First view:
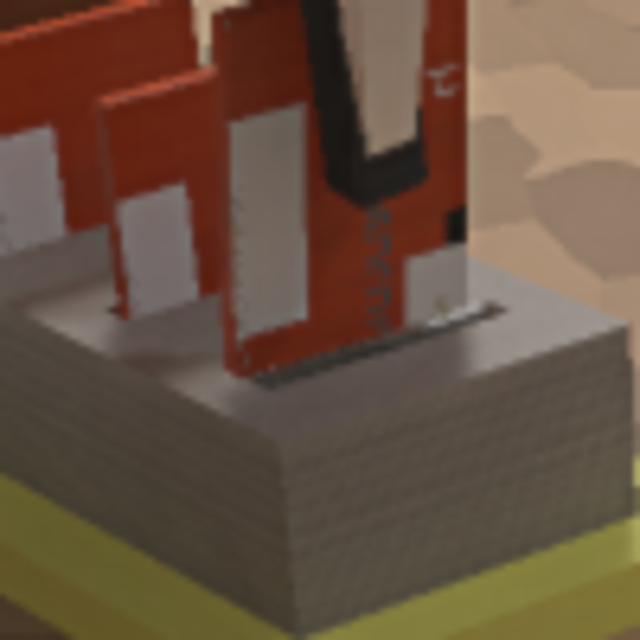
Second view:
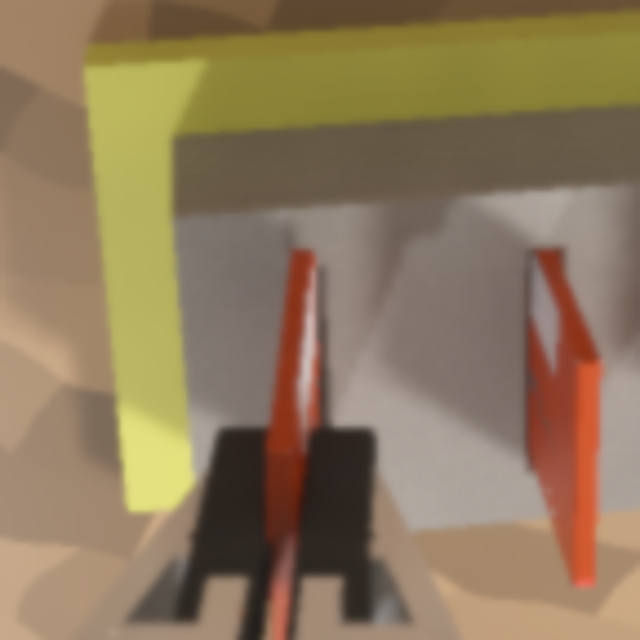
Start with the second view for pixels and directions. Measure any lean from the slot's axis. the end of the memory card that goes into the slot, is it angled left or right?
right

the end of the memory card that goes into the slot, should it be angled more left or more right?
left

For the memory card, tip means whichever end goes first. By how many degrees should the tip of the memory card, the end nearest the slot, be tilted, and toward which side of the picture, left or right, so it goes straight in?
7° to the left

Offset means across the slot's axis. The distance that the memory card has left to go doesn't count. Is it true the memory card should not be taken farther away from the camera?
No

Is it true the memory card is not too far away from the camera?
Yes
